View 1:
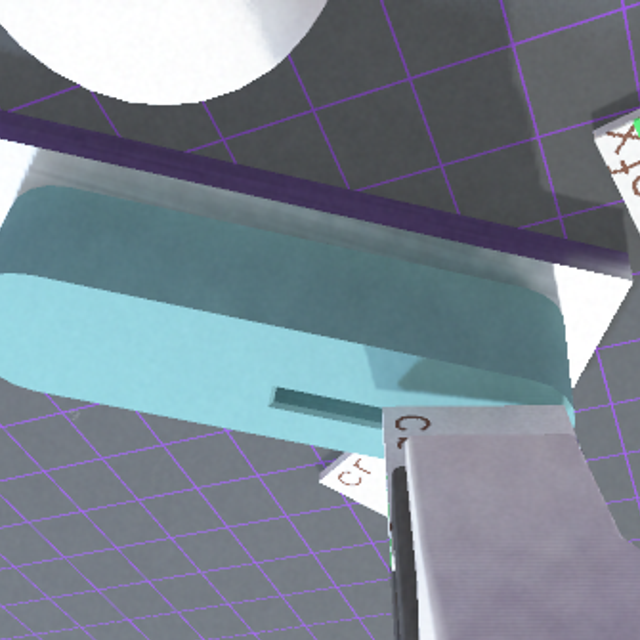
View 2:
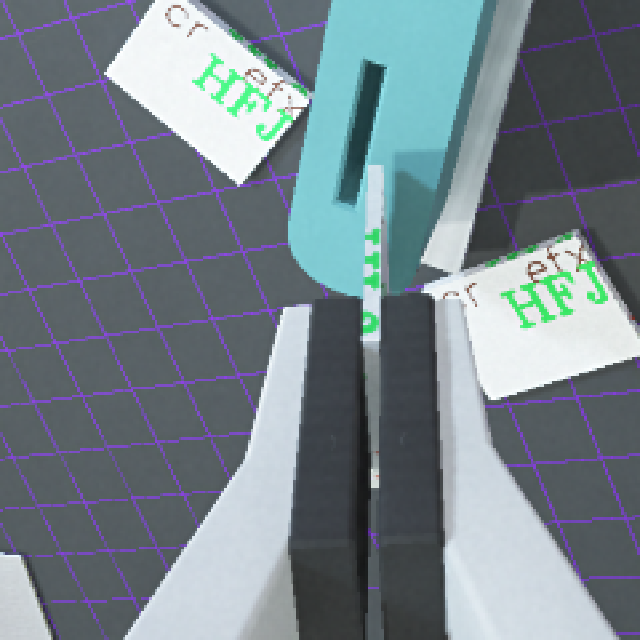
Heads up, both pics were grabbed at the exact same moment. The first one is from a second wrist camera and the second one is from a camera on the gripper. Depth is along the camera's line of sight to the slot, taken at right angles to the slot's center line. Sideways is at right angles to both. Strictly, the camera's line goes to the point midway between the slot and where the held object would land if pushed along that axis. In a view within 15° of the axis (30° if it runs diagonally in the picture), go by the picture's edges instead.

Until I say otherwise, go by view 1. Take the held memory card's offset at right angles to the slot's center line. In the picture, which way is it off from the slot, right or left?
right

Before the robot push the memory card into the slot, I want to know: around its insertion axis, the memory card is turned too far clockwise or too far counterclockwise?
Too far counterclockwise

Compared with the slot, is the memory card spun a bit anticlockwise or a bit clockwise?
anticlockwise

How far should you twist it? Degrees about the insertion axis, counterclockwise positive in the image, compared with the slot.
-13

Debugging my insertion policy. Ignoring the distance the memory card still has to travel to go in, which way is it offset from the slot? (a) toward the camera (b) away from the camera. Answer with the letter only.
a

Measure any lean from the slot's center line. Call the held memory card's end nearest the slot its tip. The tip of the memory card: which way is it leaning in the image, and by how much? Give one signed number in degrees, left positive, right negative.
5°

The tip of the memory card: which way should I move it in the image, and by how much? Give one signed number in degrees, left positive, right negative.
-5°

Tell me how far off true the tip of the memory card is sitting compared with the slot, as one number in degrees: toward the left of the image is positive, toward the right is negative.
5°

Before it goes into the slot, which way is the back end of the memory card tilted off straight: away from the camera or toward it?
The back end is tilted 17° toward the camera.

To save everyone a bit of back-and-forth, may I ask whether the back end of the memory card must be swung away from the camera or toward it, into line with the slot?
Away

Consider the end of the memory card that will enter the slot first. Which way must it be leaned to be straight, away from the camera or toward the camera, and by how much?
Toward the camera, 17°
